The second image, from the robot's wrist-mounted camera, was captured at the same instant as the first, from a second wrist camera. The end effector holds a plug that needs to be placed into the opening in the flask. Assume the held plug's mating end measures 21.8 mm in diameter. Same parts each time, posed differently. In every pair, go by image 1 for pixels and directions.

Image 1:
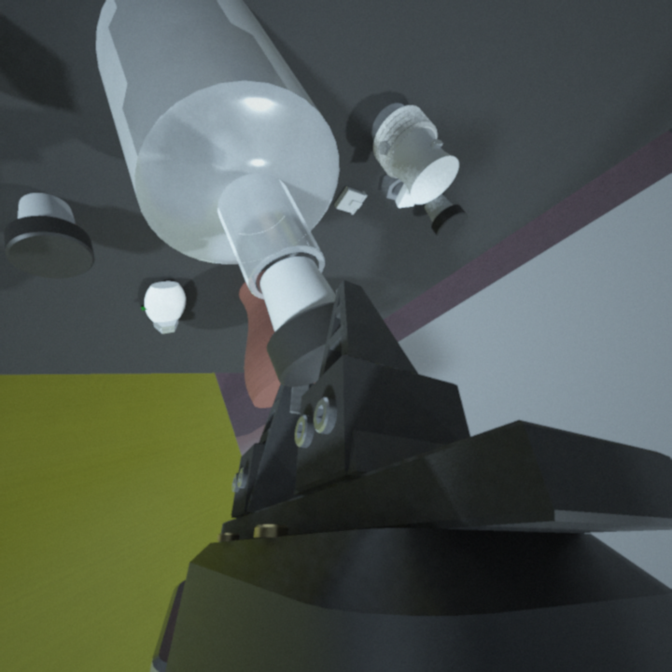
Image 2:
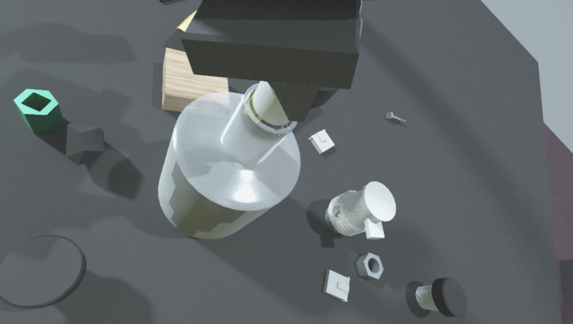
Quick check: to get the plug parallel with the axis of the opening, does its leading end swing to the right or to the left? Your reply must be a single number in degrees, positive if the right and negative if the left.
0
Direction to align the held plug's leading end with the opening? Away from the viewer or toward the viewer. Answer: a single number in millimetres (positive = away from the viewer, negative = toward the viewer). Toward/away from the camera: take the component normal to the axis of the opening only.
0.0
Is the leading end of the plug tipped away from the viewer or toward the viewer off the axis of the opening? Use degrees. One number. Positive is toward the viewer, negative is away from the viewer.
0
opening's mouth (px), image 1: [288, 276]
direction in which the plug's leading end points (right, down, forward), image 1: [-0.42, -0.84, 0.33]

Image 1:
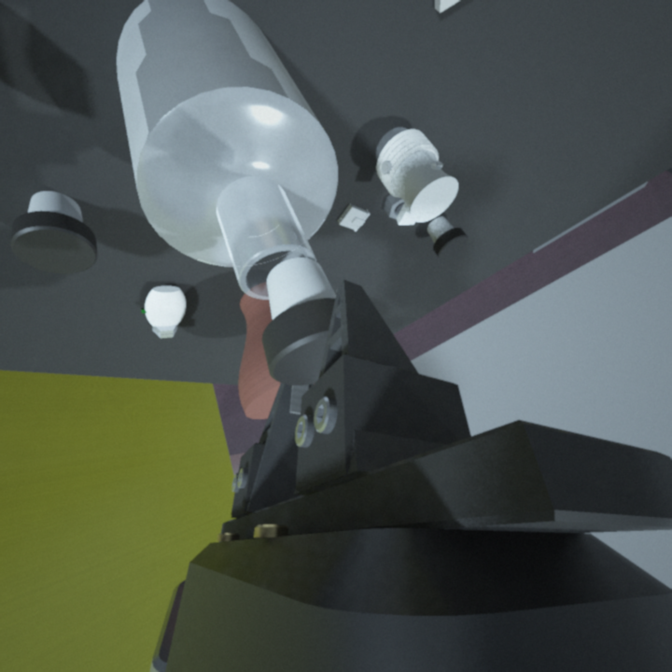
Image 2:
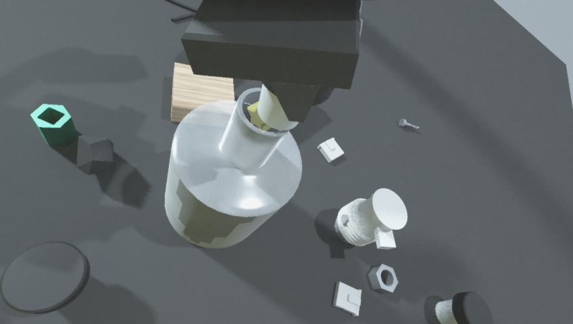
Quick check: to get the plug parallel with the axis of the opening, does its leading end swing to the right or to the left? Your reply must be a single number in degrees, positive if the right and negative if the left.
-4
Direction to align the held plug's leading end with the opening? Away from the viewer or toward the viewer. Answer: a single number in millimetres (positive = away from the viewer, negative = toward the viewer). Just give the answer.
-2.8
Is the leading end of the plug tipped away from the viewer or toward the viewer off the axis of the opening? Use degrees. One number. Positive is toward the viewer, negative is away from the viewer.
-5
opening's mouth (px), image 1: [279, 275]
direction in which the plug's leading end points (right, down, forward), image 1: [-0.31, -0.82, 0.48]

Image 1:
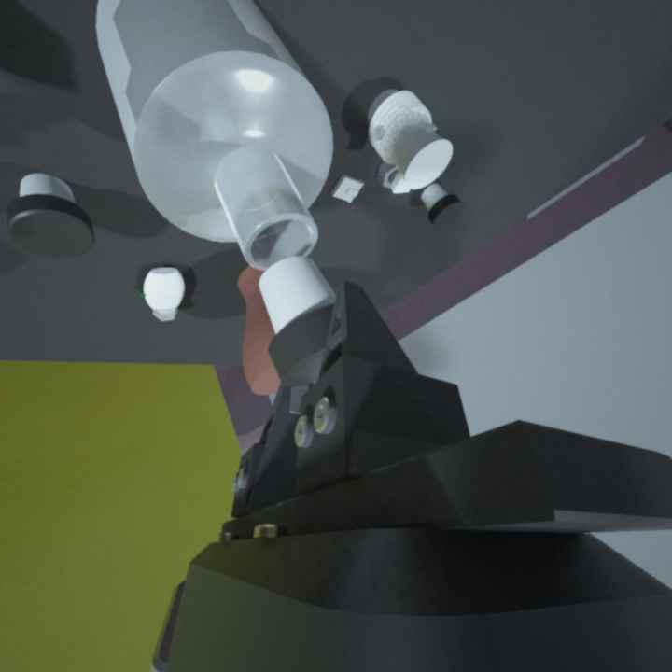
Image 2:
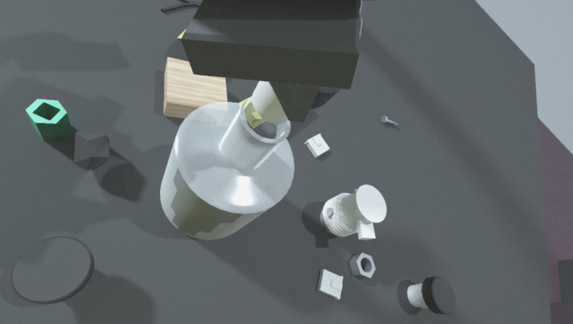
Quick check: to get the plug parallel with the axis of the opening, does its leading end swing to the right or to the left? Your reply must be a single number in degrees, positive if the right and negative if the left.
1
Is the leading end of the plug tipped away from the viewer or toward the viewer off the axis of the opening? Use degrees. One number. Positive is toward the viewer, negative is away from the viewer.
2
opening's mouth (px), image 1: [282, 245]
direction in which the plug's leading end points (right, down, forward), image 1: [-0.44, -0.85, 0.29]

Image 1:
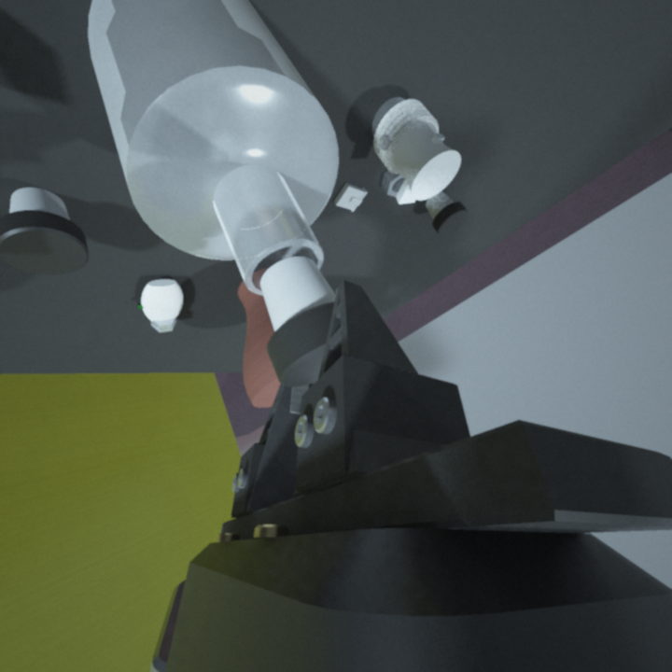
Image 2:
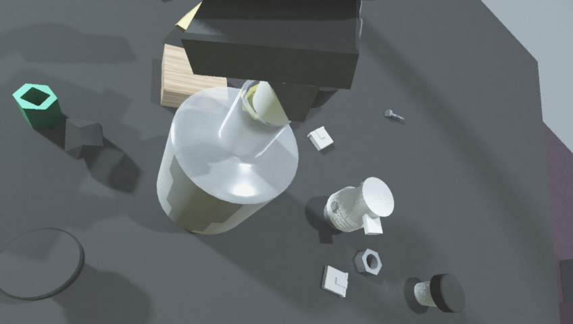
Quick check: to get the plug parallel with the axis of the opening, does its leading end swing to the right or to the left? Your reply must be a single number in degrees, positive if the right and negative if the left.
0
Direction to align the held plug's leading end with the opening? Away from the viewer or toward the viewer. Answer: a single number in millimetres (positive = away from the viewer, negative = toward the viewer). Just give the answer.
-3.5
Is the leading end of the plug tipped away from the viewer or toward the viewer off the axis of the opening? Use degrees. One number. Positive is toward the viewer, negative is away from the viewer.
0
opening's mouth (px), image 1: [286, 271]
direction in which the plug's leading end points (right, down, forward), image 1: [-0.42, -0.84, 0.33]

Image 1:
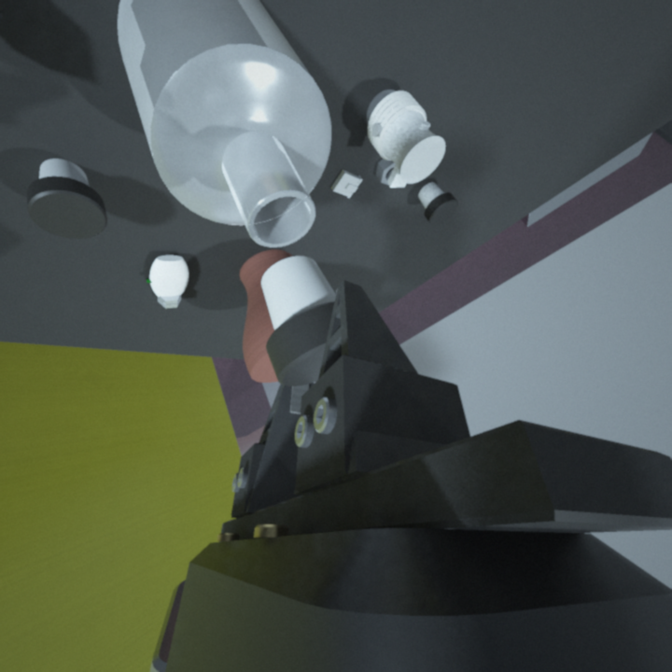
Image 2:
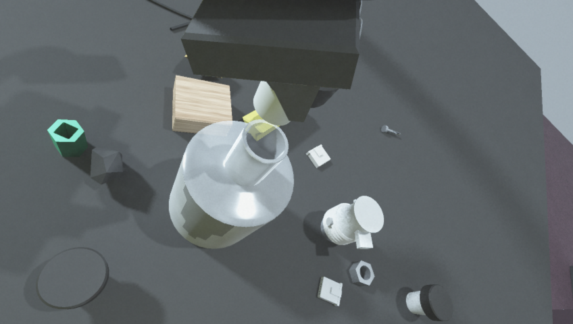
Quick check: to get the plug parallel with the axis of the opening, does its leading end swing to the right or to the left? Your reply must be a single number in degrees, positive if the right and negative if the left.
0
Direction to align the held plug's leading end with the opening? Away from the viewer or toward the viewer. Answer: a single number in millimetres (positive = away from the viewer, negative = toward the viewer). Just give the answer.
4.2
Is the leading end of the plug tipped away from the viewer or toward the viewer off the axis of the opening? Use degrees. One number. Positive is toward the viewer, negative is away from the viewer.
0
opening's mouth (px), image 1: [283, 222]
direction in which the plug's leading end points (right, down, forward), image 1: [-0.40, -0.85, 0.34]
